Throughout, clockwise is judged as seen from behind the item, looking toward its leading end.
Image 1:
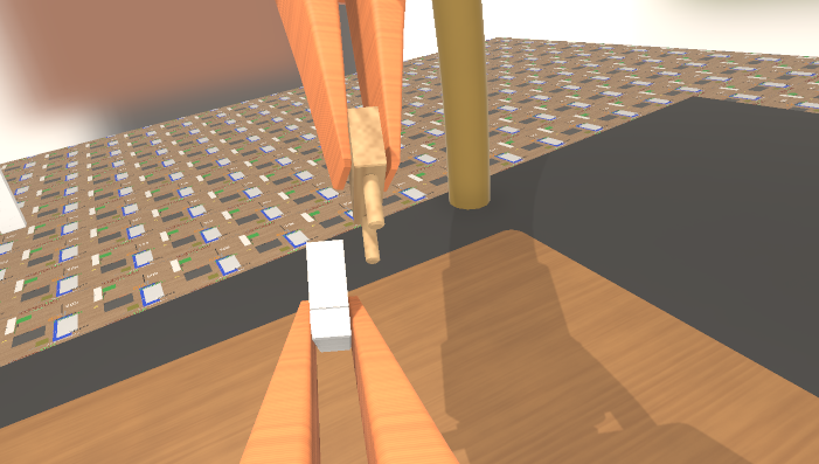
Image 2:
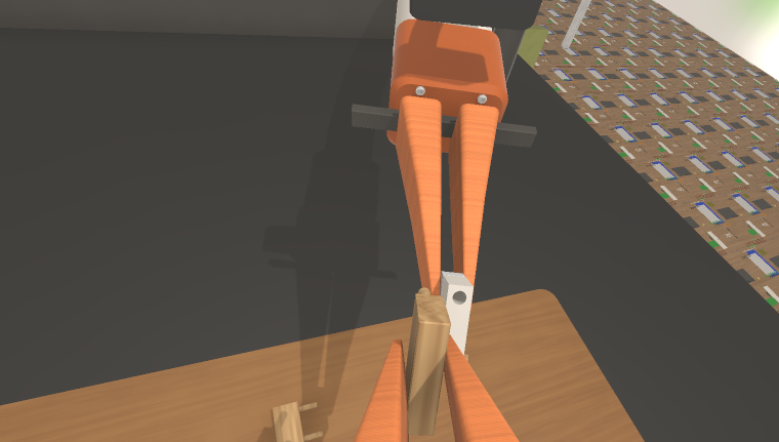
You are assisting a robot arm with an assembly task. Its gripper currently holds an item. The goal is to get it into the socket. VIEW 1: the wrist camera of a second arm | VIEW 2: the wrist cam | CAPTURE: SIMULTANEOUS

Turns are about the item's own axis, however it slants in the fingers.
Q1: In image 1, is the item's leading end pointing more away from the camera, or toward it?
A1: toward

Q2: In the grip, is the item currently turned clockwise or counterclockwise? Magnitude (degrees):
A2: 12° clockwise
